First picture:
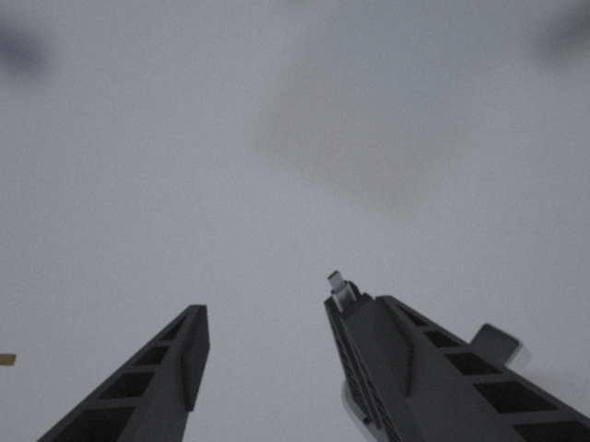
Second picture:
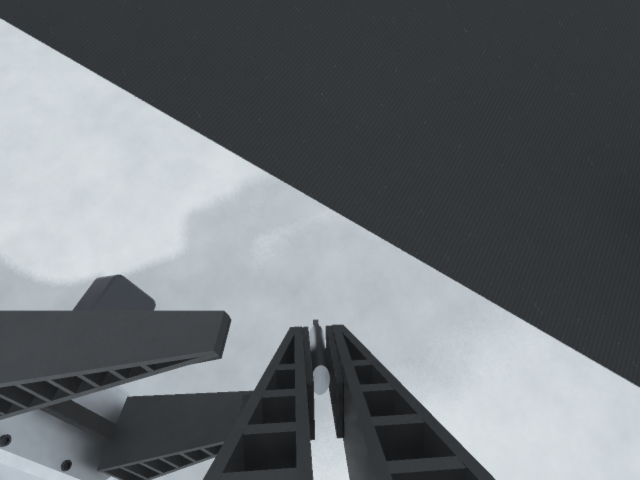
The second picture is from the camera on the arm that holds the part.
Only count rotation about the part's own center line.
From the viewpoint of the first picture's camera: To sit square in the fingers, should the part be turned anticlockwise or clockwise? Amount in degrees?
Clockwise, 3 degrees
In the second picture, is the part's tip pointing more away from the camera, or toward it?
Away
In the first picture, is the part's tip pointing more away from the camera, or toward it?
Toward
